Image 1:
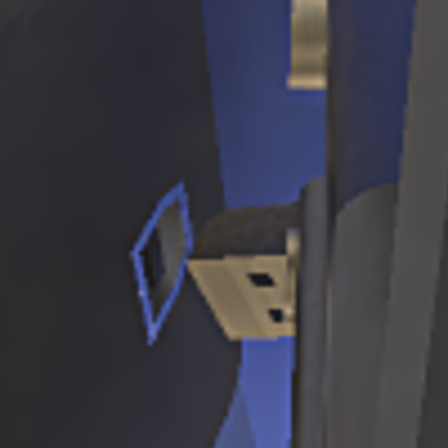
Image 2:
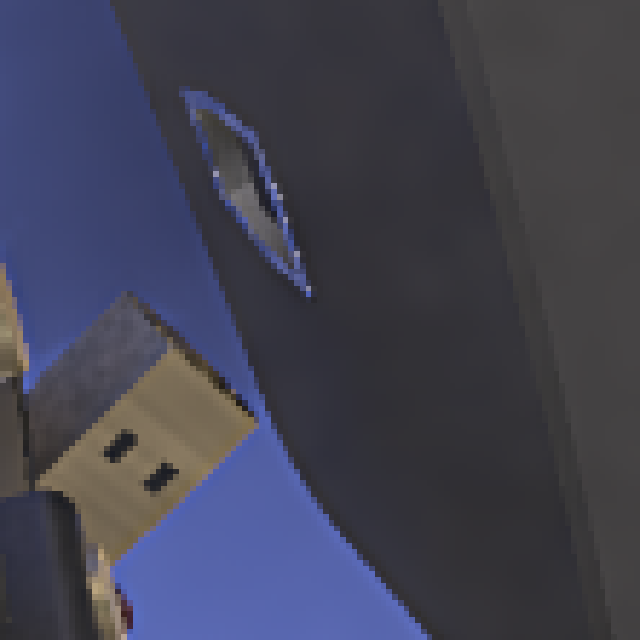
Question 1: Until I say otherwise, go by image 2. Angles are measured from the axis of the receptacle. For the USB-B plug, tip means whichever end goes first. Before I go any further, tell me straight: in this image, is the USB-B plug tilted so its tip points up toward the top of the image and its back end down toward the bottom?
Yes
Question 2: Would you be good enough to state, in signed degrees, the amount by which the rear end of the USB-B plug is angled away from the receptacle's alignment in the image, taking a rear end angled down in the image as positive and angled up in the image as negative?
+16.6°
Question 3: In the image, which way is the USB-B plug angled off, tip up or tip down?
Tip up
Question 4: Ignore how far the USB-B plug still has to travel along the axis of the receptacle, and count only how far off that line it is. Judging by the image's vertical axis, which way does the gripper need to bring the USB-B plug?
Up
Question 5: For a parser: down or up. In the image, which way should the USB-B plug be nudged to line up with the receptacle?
up
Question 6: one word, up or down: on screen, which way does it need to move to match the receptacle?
up
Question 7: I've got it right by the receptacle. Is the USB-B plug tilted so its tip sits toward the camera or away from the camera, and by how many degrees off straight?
Tip toward the camera, 12.5°
